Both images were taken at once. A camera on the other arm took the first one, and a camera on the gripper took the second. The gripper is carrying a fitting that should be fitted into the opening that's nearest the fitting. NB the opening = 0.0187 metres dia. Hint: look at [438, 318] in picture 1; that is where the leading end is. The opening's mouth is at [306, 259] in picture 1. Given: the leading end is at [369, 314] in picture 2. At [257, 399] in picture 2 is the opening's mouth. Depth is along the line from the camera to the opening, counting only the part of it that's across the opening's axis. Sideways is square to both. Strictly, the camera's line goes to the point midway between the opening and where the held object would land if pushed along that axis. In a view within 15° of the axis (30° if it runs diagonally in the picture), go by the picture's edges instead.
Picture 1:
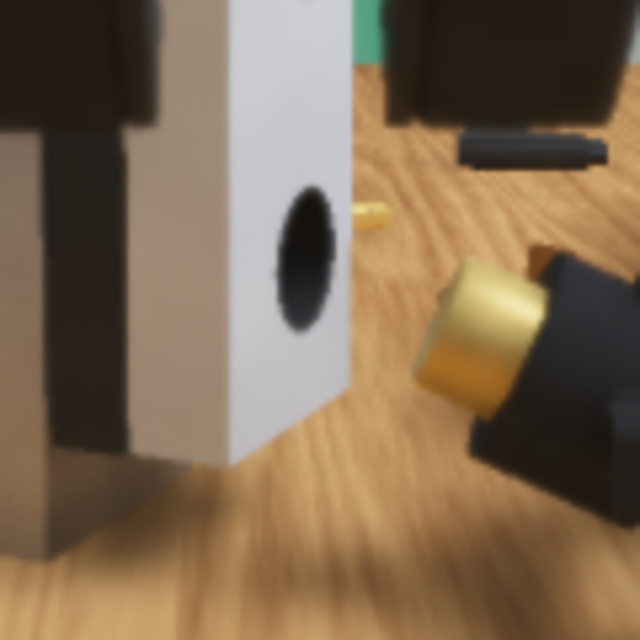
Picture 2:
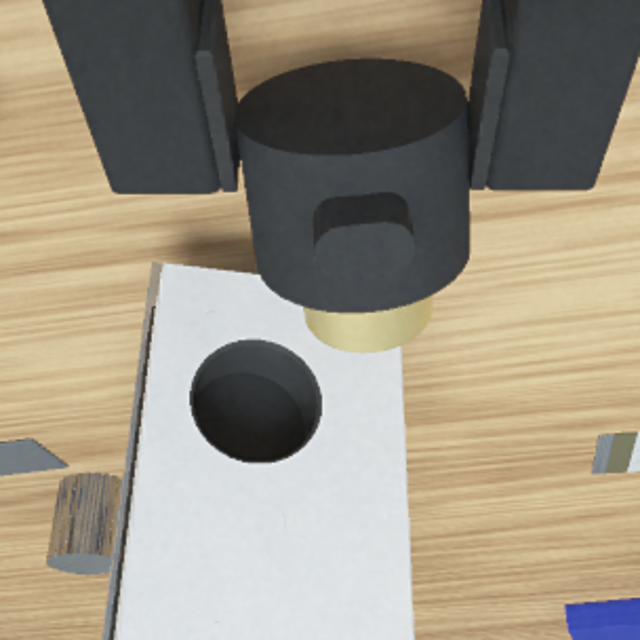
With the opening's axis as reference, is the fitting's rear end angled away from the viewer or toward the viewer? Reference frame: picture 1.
away

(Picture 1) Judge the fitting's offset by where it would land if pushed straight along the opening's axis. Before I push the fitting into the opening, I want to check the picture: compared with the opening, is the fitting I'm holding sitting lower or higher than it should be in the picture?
lower

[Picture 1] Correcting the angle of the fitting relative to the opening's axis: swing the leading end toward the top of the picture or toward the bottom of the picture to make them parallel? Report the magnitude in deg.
19° down

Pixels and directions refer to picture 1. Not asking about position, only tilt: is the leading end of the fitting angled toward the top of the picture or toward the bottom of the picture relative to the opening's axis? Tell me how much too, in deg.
19° up

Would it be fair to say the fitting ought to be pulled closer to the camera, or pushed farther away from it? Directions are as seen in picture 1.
pushed
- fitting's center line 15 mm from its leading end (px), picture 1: [549, 369]
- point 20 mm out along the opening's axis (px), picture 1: [448, 272]
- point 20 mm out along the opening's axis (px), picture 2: [282, 335]
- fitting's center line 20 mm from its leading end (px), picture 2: [357, 185]
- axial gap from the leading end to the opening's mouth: 22.6 mm
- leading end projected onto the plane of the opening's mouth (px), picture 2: [331, 386]
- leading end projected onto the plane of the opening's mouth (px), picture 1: [271, 300]
